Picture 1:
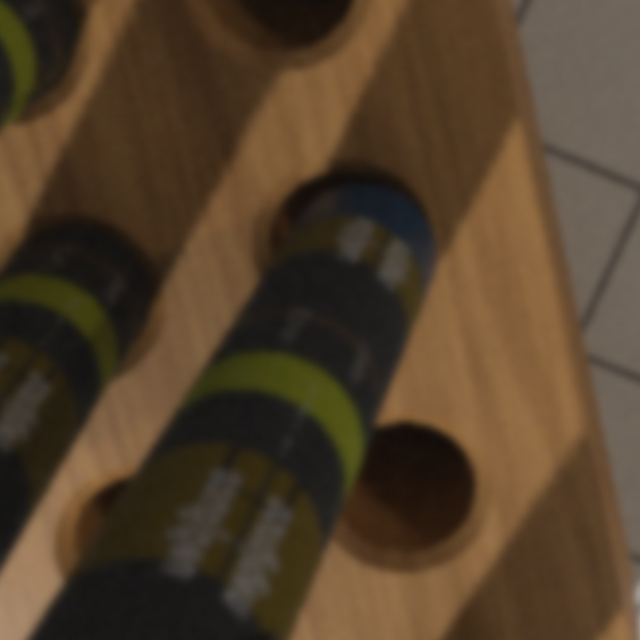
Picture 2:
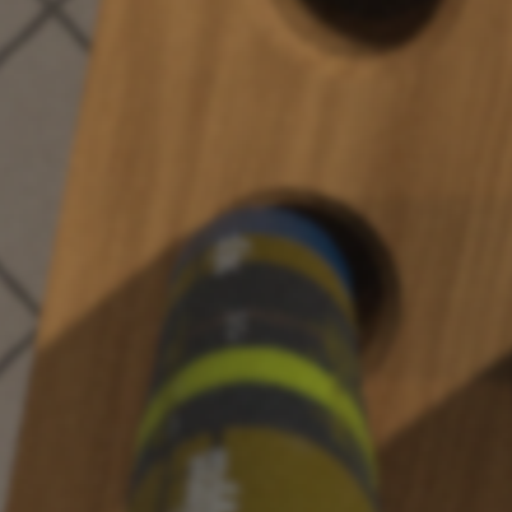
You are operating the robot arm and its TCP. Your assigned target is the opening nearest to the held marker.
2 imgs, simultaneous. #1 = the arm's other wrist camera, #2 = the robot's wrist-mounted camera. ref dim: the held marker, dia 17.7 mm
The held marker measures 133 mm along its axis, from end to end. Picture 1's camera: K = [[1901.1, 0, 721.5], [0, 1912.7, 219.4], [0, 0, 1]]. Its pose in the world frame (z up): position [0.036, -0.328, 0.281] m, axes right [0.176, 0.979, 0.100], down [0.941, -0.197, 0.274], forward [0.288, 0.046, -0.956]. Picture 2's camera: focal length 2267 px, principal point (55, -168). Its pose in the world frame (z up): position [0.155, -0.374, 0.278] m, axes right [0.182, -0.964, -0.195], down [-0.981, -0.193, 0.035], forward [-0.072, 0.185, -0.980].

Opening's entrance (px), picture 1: (343, 246)
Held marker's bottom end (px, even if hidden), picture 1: (366, 251)
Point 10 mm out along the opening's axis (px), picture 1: (336, 271)
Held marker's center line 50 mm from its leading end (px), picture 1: (278, 420)
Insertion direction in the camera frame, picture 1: [-0.10, -0.27, 0.96]
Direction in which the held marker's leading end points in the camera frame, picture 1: [-0.01, -0.31, 0.95]
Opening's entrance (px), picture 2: (290, 298)
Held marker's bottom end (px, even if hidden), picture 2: (259, 293)
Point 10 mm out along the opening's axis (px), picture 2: (280, 322)
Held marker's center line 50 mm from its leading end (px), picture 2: (254, 447)
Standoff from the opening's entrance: 2.6 mm
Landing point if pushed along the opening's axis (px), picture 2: (262, 287)
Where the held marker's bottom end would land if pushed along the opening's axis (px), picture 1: (367, 245)
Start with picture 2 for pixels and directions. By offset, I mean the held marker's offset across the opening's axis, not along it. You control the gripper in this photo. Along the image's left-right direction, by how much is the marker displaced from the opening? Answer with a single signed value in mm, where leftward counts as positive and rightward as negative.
+2.8 mm
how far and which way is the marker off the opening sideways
2.8 mm left
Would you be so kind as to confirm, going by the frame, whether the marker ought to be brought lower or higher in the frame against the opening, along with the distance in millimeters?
Lower, 1.0 mm
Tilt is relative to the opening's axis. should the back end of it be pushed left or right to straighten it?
left
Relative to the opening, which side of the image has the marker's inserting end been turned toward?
Left
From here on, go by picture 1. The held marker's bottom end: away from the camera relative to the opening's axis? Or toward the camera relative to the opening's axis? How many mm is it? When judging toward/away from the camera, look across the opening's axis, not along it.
Toward, 1.0 mm
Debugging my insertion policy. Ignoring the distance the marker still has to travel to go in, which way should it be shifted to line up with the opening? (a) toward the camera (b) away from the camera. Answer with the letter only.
b
